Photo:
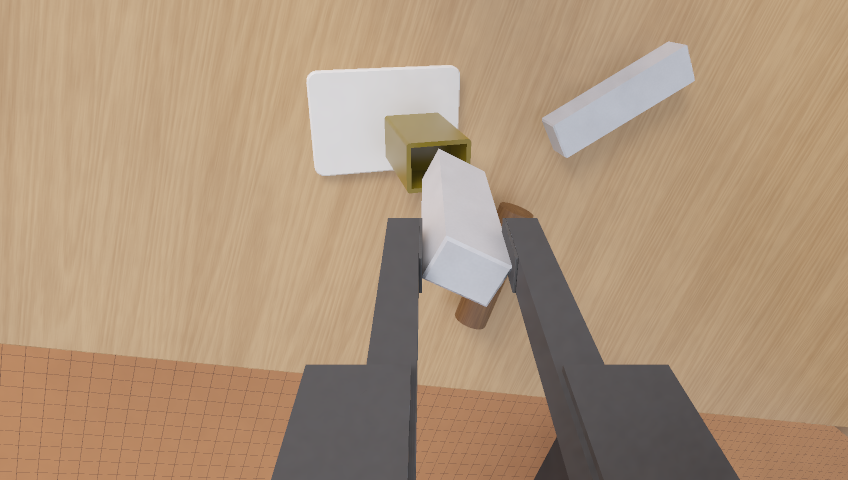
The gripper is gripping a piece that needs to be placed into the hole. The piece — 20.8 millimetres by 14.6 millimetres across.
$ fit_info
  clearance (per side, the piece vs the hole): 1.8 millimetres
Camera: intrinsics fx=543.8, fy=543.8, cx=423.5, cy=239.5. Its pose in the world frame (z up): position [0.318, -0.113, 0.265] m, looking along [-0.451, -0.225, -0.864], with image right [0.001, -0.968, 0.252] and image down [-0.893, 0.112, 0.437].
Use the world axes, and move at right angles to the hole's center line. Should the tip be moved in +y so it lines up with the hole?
Yes

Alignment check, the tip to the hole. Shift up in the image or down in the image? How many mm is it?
Down, 1 mm

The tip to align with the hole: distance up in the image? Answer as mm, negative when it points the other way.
-1

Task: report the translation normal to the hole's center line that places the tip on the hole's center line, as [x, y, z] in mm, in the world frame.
[-1.0, 1.8, 0.0]

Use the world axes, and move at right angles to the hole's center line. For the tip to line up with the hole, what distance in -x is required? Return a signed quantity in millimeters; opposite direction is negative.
1

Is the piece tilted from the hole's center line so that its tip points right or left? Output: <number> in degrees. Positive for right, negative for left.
15

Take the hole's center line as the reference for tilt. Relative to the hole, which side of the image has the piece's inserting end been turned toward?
Right

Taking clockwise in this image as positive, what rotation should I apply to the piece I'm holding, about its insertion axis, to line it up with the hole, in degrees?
-27°

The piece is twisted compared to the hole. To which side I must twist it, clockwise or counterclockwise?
Counterclockwise

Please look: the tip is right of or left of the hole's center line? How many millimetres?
Right, 2 mm

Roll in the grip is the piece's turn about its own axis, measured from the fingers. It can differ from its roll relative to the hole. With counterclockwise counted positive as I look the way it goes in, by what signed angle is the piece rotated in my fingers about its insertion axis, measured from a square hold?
-27°

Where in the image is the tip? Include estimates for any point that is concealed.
(453, 174)

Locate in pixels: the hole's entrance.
(439, 166)

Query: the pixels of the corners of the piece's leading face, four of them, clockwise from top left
(439, 150), (481, 171), (465, 198), (424, 178)

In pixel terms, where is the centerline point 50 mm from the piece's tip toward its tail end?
(460, 226)

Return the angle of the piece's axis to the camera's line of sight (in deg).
20 degrees

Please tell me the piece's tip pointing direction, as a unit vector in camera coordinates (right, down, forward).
[0.00, -0.44, 0.90]

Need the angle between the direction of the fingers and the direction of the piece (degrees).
0 degrees

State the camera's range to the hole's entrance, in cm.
23.5 cm

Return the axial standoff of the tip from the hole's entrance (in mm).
14 mm

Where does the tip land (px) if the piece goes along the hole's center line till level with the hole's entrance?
(443, 163)

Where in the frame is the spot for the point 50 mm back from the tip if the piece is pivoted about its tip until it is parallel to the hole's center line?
(498, 226)
